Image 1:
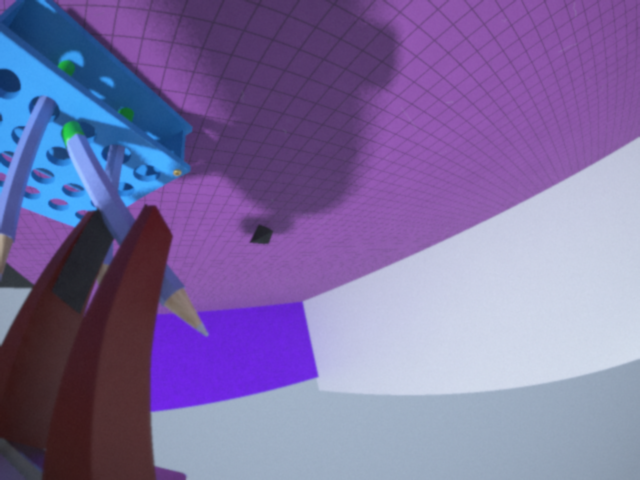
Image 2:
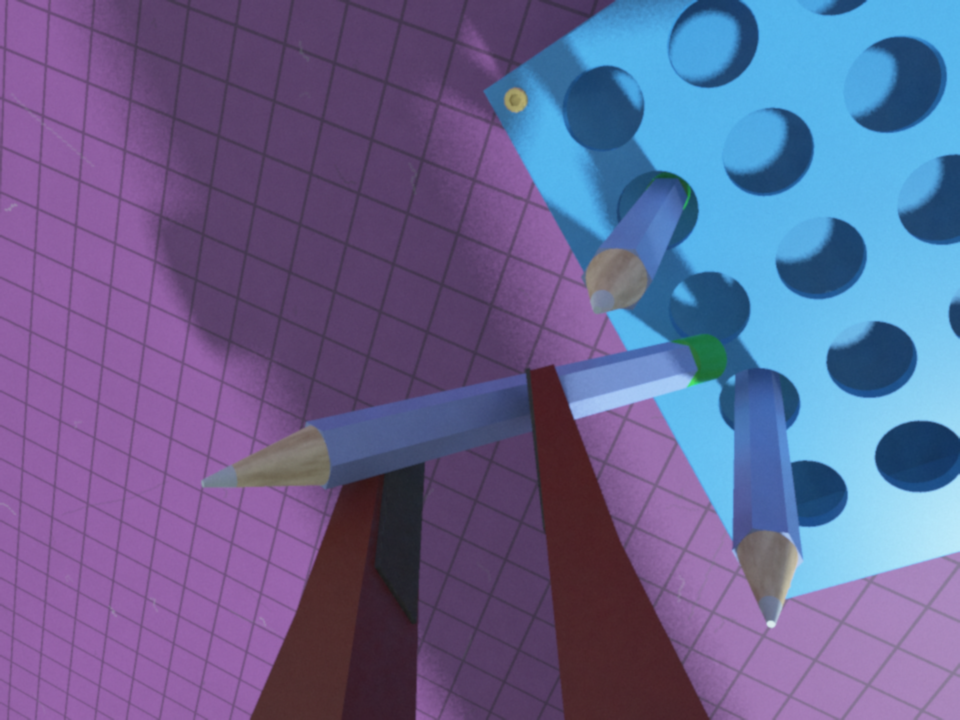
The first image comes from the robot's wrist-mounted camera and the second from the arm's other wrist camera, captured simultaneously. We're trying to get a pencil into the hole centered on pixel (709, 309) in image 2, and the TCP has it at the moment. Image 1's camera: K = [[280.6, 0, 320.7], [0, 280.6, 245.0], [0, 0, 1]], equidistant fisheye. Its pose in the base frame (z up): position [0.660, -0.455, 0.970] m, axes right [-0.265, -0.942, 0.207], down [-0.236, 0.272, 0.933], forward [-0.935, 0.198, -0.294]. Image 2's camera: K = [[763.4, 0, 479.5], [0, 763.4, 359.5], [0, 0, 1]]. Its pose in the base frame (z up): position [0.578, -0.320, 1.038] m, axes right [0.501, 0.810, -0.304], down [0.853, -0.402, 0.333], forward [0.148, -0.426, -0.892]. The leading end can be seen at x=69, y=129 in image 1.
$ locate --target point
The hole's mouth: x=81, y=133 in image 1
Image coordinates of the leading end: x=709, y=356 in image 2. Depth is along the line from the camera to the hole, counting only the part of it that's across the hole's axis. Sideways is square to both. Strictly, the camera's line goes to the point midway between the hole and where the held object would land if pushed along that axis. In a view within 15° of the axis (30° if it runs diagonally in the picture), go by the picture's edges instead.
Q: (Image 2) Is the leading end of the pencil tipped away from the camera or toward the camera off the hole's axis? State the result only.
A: away

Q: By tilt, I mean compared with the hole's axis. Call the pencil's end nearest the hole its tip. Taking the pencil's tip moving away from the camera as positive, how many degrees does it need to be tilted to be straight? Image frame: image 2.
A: -4°

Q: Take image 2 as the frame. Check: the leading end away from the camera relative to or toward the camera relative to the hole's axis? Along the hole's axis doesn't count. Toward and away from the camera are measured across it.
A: away

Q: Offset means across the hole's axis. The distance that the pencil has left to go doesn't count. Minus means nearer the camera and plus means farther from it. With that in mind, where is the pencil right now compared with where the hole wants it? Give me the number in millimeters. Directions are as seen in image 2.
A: +9 mm

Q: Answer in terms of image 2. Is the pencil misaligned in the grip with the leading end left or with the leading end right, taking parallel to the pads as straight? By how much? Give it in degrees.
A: right, 44°

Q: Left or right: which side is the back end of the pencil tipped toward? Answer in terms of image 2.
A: Left
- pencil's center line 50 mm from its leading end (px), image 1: x=110, y=206
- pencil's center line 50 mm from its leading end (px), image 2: x=534, y=400
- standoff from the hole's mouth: 5 mm
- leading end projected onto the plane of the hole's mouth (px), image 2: x=710, y=349
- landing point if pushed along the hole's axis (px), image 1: x=72, y=121
